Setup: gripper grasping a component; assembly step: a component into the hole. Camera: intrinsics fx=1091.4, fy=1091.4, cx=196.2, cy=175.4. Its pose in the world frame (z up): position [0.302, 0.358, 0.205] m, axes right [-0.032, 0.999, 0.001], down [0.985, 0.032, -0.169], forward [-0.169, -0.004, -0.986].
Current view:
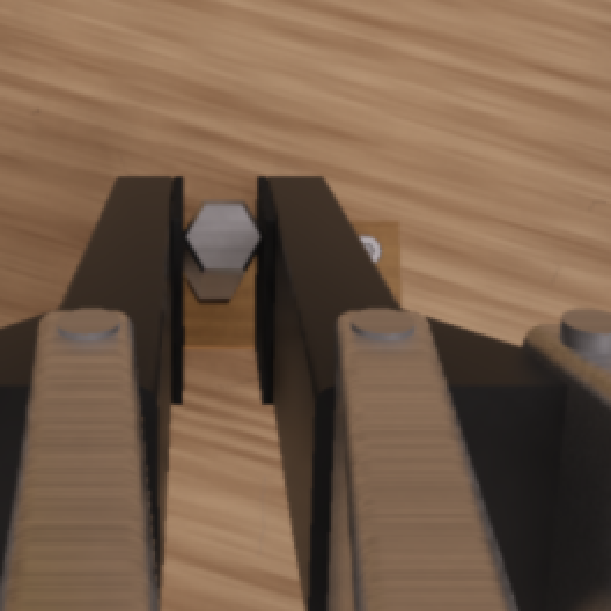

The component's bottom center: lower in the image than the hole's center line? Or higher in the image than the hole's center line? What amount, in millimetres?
0.0 mm

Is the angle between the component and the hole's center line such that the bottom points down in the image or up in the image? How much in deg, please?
0.0 deg

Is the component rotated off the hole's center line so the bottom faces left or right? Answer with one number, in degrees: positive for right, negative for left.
-0.1

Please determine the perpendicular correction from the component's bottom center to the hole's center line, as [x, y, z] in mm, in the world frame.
[0.0, -0.1, 0.0]

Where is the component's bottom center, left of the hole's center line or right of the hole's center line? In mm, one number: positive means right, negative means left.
0.1
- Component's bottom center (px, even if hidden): x=215, y=272
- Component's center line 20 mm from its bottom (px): x=218, y=259
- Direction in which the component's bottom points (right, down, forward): [0.00, 0.17, 0.99]
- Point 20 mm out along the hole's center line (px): x=215, y=267

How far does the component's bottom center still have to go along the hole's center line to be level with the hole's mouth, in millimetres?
Hard to tell when looking along the axis: about 7 to 25 mm. A side view would settle it.
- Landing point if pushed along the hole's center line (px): x=213, y=278
